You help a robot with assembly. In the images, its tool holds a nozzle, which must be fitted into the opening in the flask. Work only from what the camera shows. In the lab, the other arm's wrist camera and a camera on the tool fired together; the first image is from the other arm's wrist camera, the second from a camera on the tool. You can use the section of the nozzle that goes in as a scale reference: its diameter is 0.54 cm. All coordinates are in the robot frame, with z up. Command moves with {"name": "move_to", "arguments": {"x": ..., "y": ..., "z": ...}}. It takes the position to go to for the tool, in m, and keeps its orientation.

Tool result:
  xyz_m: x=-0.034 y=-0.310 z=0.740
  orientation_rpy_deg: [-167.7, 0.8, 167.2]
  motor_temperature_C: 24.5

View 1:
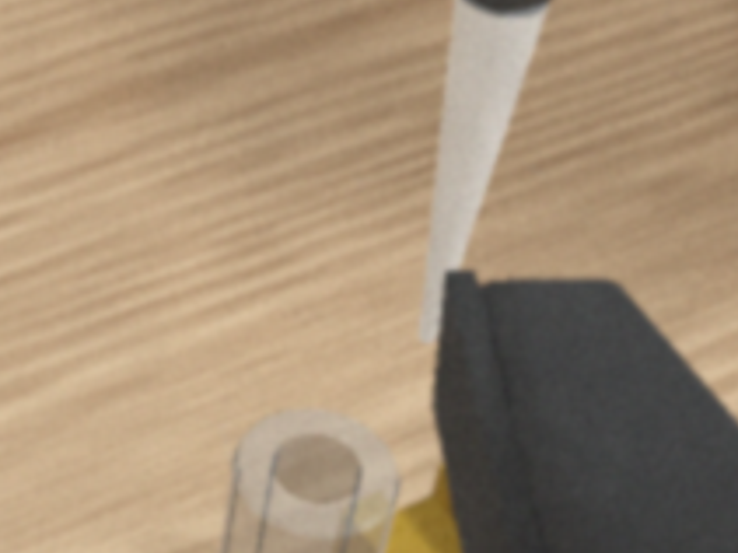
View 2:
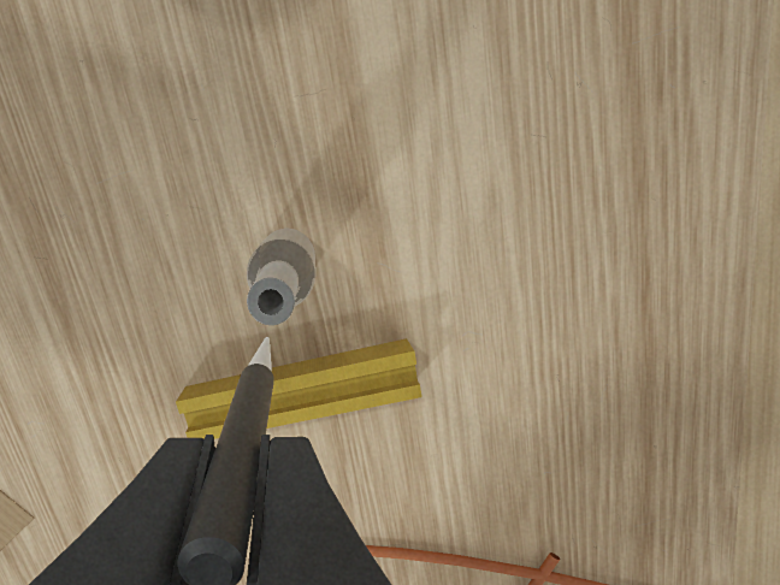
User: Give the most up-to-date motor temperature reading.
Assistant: 24.5 C
